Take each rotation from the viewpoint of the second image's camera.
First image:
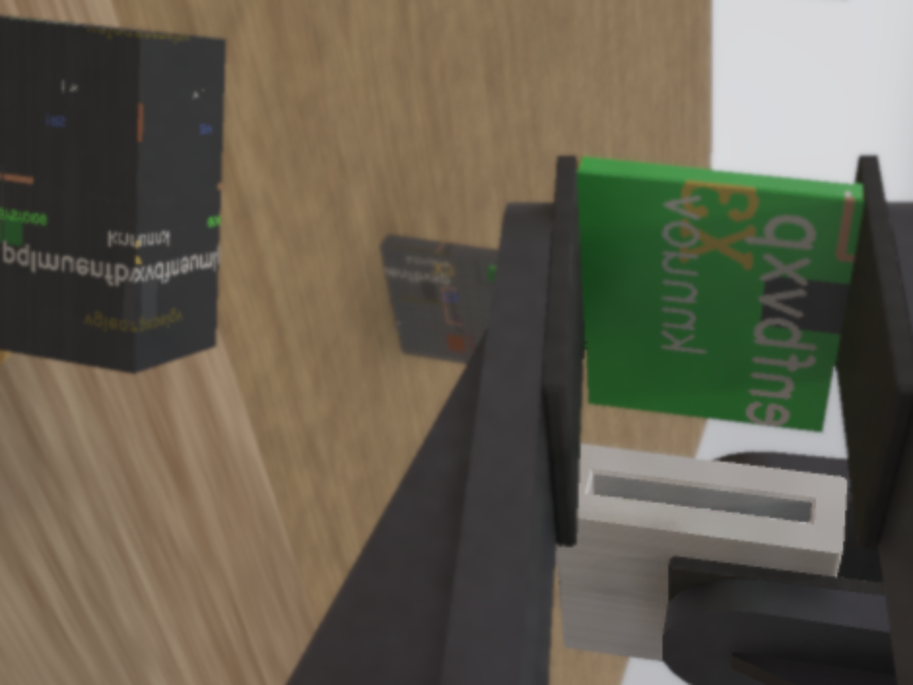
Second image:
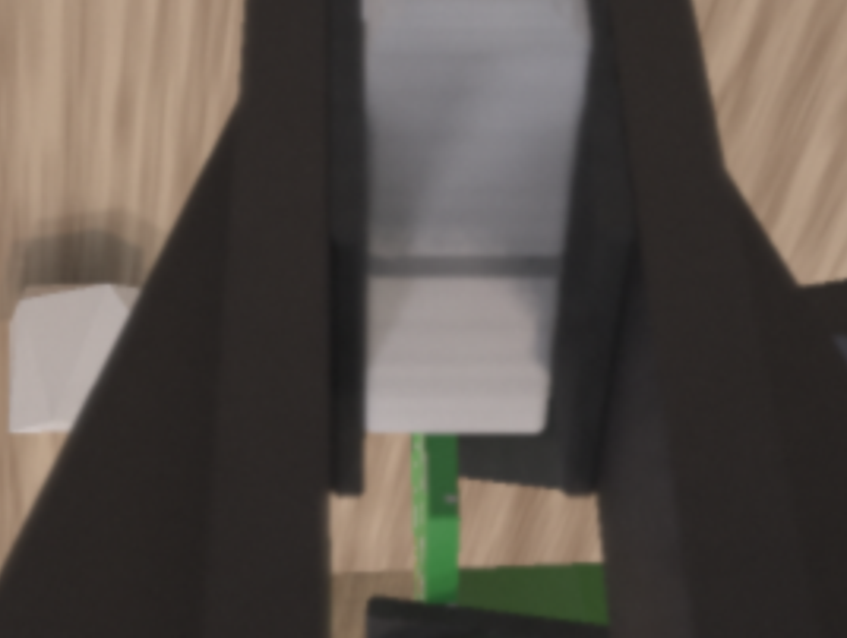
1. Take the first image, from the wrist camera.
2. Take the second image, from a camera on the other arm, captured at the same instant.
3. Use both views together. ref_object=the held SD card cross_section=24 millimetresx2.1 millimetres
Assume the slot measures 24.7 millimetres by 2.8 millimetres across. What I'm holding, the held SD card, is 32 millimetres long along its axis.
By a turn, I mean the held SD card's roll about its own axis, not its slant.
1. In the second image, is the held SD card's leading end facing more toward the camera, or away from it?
Toward
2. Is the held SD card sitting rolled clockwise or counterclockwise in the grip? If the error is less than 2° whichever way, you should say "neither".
Counterclockwise
